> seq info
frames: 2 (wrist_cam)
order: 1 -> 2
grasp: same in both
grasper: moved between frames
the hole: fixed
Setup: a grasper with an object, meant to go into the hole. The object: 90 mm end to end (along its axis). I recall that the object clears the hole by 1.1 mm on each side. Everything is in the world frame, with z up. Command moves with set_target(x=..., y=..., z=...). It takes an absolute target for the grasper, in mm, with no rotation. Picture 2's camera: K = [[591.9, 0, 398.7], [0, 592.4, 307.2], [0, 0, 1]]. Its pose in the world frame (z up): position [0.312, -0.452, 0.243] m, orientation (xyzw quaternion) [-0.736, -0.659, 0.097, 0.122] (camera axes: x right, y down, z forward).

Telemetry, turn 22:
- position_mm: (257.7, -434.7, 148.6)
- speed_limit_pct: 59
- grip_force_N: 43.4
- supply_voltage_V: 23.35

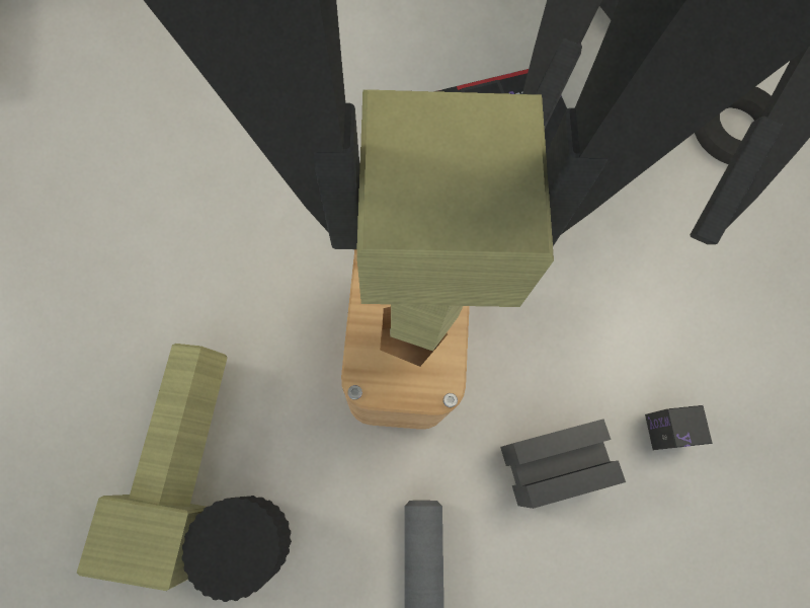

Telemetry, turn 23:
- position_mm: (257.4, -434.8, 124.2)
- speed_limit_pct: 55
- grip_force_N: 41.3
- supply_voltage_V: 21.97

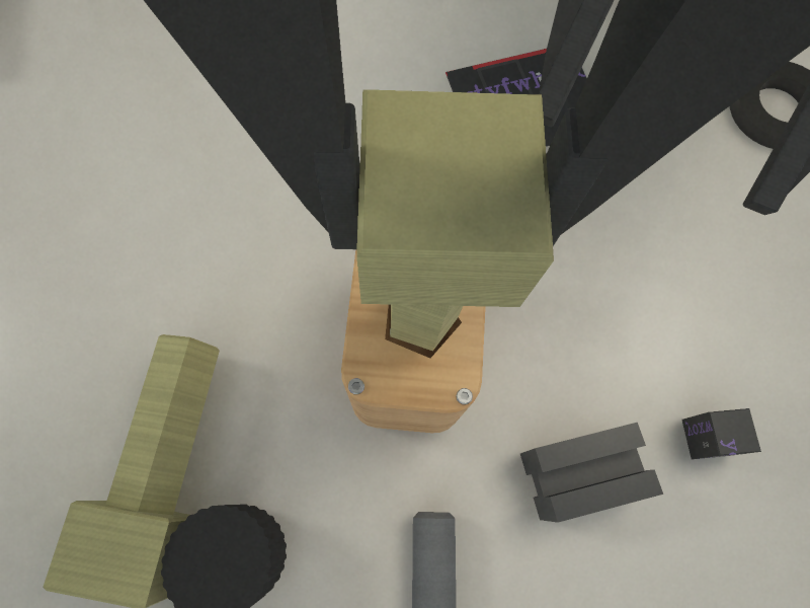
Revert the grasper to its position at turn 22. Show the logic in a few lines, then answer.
Now at (257.4, -434.8, 124.2)
Move by (0.3, 0.1, 24.4)
x: 257.4 + 0.3 = 257.7
y: -434.8 + 0.1 = -434.7
z: 124.2 + 24.4 = 148.6
So: set_target(x=257.7, y=-434.7, z=148.6)
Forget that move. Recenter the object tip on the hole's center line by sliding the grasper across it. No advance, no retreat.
set_target(x=257.6, y=-434.8, z=124.2)
